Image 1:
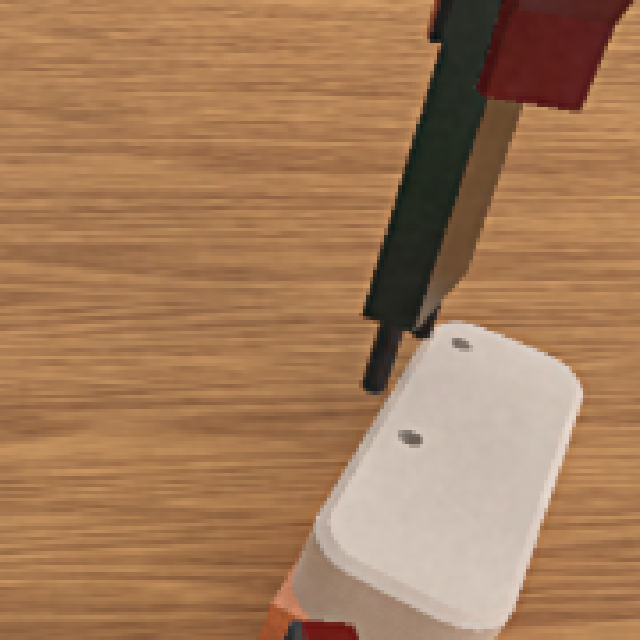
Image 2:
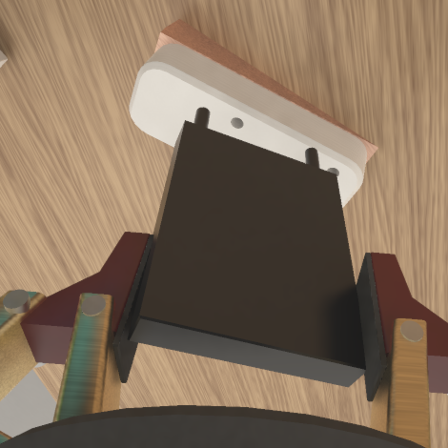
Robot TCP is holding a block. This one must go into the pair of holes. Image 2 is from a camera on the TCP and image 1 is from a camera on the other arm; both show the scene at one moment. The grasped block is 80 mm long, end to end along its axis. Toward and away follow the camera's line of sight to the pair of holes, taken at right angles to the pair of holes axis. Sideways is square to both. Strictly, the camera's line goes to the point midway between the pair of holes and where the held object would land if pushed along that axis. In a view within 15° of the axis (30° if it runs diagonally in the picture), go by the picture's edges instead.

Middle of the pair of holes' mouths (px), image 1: (437, 388)
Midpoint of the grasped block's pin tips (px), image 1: (397, 361)
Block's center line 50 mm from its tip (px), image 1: (480, 99)
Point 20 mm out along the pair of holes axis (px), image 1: (474, 308)
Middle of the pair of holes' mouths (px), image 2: (285, 148)
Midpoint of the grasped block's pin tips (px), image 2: (259, 132)
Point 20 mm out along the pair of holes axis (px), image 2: (272, 183)
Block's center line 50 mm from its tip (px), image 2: (256, 245)
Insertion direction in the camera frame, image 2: [0.23, -0.62, 0.75]
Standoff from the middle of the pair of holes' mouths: 10 mm
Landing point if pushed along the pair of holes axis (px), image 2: (266, 117)
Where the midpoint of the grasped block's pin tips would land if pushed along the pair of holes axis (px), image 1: (381, 398)

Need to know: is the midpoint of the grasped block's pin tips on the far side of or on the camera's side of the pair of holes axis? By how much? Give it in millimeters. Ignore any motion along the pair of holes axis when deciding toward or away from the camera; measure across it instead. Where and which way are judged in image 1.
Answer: Camera's side, 11 mm

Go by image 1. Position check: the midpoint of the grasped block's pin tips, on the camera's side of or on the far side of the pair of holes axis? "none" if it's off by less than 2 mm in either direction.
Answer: Camera's side

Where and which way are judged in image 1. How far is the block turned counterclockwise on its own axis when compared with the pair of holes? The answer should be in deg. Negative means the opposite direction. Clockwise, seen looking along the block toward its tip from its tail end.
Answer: -1

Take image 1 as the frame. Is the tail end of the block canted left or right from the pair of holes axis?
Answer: Left

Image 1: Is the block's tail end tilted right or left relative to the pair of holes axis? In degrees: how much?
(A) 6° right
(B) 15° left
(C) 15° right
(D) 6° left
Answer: D

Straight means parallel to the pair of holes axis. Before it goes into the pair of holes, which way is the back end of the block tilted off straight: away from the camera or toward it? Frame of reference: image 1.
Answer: The back end is tilted 14° away from the camera.

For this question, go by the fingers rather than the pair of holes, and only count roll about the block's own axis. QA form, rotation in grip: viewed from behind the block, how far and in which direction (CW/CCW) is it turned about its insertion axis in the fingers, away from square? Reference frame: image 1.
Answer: 20° CW

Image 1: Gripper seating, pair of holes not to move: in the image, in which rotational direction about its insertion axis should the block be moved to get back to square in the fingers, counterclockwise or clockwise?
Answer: Counterclockwise
